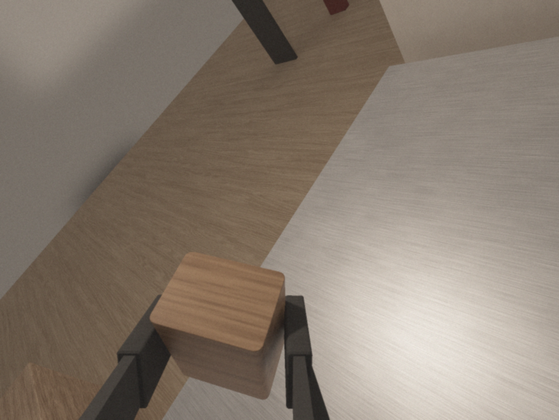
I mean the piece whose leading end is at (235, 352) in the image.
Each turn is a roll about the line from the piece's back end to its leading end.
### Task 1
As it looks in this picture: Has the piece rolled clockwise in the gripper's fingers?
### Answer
Yes
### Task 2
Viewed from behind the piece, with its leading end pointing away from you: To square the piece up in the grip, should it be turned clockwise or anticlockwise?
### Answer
Anticlockwise
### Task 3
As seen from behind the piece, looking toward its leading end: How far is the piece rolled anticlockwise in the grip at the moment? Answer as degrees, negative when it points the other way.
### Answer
-16
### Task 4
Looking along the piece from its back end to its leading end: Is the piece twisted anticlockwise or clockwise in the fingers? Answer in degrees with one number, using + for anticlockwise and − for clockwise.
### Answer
-16
